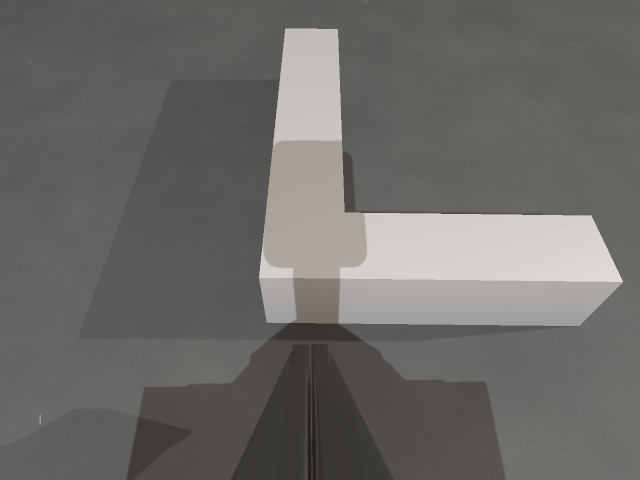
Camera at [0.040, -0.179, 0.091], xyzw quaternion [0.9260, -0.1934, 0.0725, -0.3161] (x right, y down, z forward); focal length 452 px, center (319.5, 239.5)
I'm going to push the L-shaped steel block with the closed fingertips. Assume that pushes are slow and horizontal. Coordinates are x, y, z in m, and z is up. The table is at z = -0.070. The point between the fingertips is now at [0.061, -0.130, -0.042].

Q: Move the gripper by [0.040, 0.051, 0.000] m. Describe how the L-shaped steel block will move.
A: It slides along with almost no turn.
